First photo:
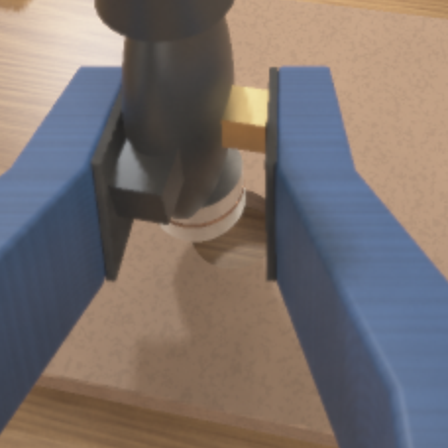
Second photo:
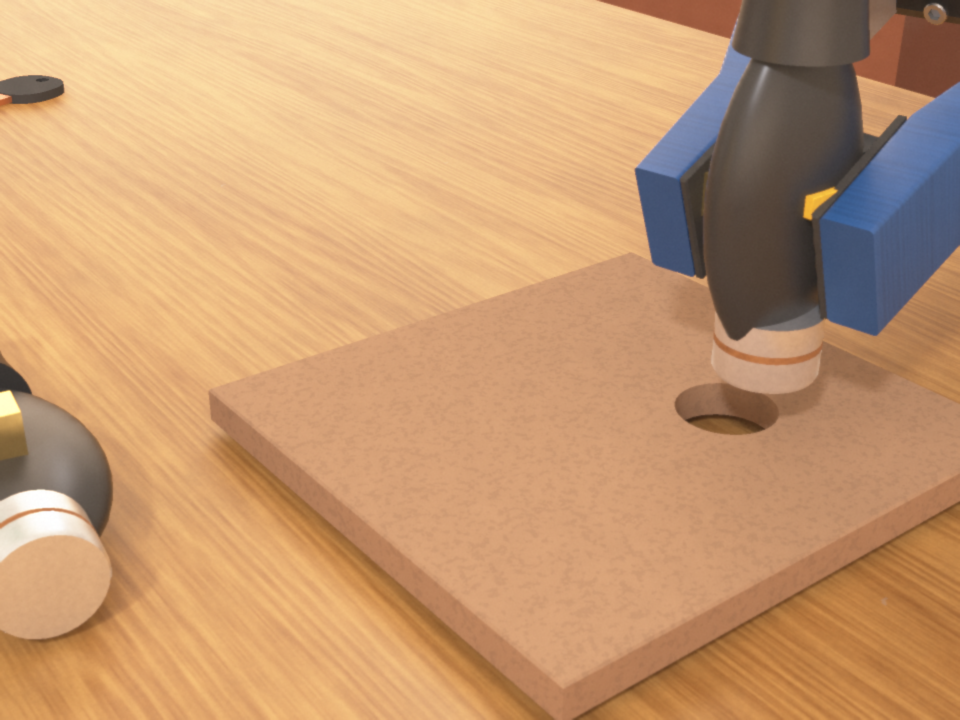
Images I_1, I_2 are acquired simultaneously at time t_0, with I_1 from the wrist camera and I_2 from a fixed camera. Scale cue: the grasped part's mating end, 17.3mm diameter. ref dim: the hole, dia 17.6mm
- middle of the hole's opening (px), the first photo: [234, 227]
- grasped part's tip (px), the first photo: [199, 202]
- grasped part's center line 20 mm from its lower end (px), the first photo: [189, 137]
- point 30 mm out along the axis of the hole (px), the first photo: [224, 134]
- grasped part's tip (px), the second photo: [764, 369]
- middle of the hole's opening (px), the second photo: [726, 408]
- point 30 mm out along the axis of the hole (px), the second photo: [743, 245]
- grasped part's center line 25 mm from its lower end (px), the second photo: [780, 227]
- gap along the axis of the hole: 9.6 mm
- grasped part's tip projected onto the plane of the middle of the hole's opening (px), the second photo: [758, 419]
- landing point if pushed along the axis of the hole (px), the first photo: [204, 228]

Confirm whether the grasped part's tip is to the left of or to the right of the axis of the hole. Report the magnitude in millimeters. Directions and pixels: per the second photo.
5.4 mm right

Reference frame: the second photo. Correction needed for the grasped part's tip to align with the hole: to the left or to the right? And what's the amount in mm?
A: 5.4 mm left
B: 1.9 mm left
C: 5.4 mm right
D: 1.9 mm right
A

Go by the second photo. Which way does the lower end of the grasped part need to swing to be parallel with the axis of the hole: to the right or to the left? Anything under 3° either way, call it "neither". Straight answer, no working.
neither

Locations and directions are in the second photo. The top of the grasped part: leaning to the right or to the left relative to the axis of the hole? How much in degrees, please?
0°

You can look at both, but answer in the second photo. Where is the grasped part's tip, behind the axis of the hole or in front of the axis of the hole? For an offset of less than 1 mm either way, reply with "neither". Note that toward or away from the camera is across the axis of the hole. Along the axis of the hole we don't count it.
in front

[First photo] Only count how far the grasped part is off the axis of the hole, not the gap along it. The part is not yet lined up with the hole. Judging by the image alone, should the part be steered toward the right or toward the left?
Toward the right

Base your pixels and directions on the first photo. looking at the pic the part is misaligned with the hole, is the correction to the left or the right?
to the right
